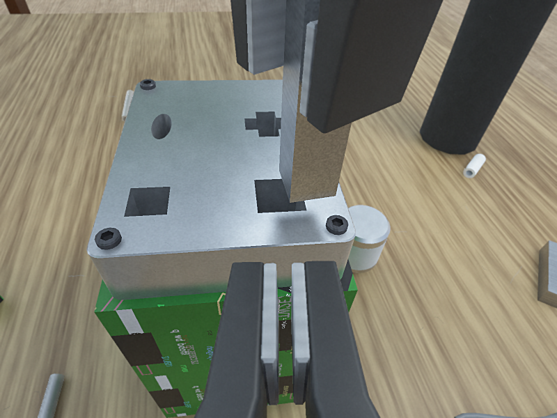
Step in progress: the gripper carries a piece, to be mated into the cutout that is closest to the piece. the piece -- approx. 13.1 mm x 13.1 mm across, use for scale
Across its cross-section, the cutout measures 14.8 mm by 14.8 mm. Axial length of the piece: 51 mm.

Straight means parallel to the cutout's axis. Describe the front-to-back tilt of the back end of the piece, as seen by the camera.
Leaning toward the camera
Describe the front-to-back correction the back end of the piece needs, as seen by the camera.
Leaning away from the camera
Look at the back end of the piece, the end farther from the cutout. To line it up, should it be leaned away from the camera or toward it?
Away
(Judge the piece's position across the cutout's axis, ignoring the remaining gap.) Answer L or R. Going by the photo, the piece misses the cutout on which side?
R
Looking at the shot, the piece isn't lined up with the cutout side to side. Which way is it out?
Right
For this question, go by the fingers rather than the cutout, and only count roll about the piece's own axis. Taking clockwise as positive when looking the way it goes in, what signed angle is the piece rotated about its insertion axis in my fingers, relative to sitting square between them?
21.9°
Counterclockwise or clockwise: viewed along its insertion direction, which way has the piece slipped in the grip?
It has slipped clockwise in the grip.
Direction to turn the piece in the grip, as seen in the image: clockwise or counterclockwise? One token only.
counterclockwise
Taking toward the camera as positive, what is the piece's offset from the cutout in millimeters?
4.3 mm
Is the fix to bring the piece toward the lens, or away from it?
Away from the lens, 4.3 mm.
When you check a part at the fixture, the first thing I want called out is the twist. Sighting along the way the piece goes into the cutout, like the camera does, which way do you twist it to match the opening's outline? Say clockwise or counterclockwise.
clockwise
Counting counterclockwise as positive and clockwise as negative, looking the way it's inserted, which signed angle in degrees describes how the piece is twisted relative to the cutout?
5.9°
